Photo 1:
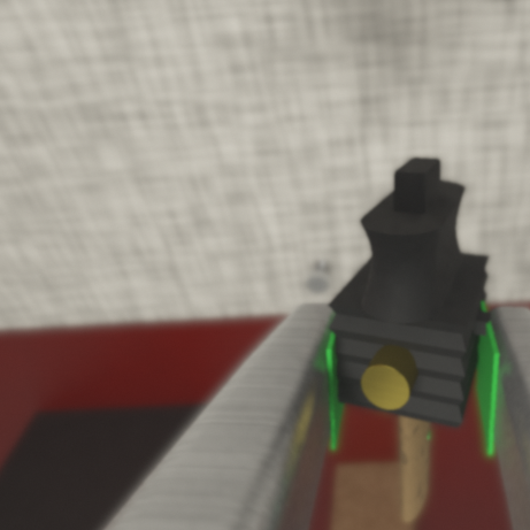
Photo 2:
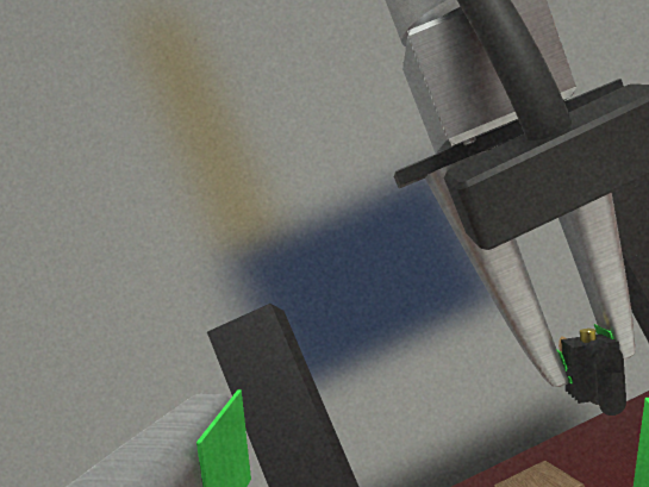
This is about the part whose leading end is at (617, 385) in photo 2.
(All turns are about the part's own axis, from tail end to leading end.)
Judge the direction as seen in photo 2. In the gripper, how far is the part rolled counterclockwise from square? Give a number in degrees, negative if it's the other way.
-15
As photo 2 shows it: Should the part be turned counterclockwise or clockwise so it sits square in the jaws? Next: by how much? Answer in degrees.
15° counterclockwise
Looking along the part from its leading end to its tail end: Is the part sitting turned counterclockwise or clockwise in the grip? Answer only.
clockwise
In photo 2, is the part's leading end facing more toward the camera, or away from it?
toward
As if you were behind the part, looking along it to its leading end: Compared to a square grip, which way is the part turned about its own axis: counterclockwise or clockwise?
counterclockwise
